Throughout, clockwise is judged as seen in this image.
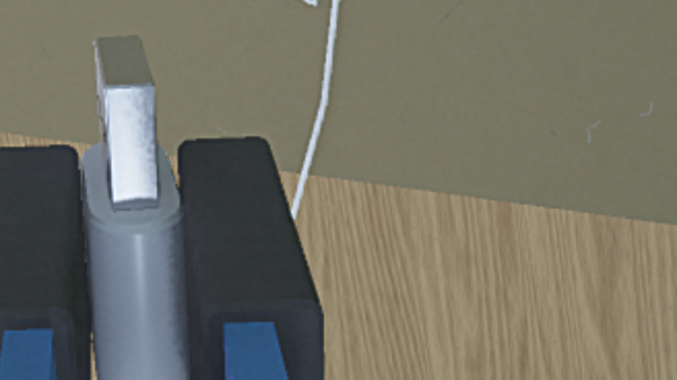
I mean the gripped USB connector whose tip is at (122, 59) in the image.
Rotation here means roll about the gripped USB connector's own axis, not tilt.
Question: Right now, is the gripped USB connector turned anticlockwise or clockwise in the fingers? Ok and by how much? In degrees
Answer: anticlockwise, 4 deg

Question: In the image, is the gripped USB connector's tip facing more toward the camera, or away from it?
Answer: toward

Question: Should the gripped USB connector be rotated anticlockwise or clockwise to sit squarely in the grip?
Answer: clockwise
